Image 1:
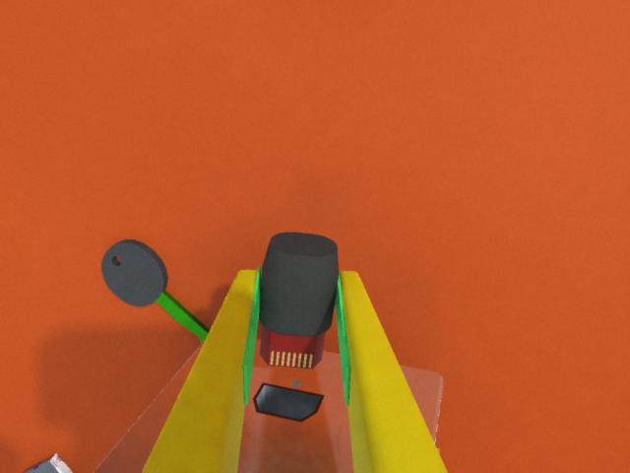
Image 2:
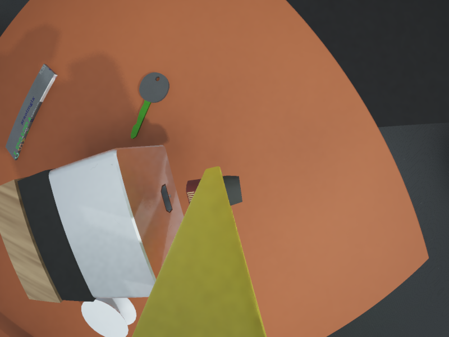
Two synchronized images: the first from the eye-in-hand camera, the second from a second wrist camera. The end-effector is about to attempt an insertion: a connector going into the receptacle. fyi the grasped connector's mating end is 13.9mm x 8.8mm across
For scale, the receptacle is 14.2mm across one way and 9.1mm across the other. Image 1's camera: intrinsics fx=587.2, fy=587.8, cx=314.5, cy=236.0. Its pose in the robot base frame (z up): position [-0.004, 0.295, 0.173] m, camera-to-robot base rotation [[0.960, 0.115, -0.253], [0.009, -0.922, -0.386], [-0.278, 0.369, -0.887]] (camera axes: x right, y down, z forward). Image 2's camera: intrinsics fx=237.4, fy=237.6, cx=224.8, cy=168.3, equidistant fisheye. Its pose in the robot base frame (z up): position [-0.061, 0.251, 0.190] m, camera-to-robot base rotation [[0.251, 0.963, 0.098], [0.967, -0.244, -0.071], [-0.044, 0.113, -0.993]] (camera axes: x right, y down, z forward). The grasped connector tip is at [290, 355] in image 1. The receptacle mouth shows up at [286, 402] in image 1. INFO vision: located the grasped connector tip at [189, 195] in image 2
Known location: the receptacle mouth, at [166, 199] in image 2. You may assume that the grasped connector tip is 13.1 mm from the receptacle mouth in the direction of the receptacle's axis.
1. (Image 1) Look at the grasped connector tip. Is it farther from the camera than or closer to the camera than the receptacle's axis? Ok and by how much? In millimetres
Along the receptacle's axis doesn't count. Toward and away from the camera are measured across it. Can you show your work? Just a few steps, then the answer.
Image 1: tip at [290, 355], receptacle at [286, 402]
Image 2: tip at [189, 195], receptacle at [166, 199]
Let g be the gap along the axis, d the offset away from image 1's camera, and s the offset to the right in image 1
s ≈ 0.9 mm
In image 1 it looks 10.1 mm out along the axis: 0.78 g + 0.63 d = 10.1
In image 2 it looks 0.9 mm across the axis (down is positive): -0.47 d + 0.88 s = 0.9
Solving: g = 13.1 mm, d = -0.2 mm
So: 0.2 mm closer

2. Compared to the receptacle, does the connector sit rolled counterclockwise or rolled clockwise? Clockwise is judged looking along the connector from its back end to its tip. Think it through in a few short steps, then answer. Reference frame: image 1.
Across its tip, its midline runs from [259, 353] to [321, 358]
Matched to the receptacle, that would run from [261, 347] to [320, 363]
So it's rolled about 17° counterclockwise
So: Counterclockwise

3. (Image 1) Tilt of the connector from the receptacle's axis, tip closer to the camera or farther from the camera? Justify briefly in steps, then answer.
Tip at [290, 355]
20 mm back along its center line: [299, 277]
If it were straight, that would be at [291, 275]
The difference has a component of 1.1 px closer to the camera
At about 2.16 px/mm, that's 1.1 / 2.16 = 0.5 mm
Its back end leans asin(0.5 / 20) = 1° that way, so its tip points farther from the camera
So: Farther

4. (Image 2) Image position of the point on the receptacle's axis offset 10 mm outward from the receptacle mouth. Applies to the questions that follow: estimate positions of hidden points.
[183, 195]

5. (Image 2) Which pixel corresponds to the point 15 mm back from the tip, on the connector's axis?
[216, 192]

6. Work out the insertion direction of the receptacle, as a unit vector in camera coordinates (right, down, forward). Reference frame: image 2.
[-0.97, 0.23, 0.07]

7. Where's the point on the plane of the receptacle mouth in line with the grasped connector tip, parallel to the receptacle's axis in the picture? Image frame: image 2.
[166, 200]

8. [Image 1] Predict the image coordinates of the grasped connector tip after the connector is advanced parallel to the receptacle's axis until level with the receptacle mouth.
[290, 403]

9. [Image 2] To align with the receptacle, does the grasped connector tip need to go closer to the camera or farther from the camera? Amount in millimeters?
0.3 mm closer

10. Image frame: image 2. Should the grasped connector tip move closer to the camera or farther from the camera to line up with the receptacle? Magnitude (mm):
0.3 mm closer
